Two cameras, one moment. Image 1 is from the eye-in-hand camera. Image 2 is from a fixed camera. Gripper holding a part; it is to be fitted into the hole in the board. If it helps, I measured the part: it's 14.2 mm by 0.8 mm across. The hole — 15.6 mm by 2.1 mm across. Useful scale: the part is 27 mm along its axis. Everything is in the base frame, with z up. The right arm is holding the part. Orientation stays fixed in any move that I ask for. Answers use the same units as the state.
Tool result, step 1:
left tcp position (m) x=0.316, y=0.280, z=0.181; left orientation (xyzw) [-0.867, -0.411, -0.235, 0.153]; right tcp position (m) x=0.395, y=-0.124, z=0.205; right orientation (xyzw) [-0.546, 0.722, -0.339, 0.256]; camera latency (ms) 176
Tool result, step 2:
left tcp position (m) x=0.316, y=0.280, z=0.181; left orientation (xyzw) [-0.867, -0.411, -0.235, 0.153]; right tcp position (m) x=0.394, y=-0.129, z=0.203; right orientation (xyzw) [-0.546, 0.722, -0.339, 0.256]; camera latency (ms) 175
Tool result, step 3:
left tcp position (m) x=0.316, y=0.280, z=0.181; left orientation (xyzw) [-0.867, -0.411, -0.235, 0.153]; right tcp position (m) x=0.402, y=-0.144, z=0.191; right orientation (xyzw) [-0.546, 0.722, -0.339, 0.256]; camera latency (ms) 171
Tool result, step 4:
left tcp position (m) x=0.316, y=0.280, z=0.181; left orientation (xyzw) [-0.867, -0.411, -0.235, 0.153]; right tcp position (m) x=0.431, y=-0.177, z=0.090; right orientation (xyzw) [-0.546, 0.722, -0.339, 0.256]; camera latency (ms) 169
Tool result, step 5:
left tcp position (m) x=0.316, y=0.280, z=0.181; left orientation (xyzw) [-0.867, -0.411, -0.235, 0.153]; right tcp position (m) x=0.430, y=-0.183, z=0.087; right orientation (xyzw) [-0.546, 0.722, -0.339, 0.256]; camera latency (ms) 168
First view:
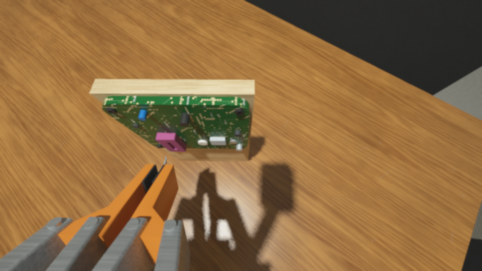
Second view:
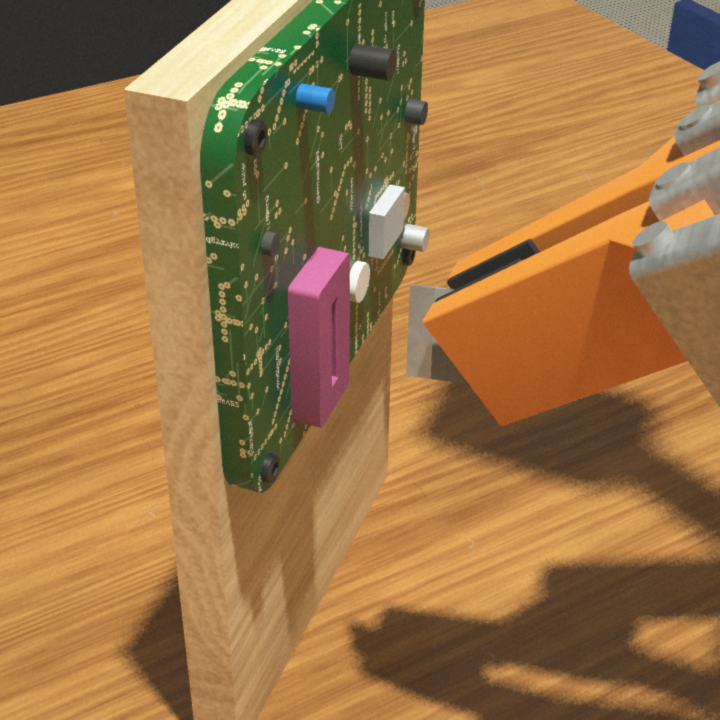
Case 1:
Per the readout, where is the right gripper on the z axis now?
0.087
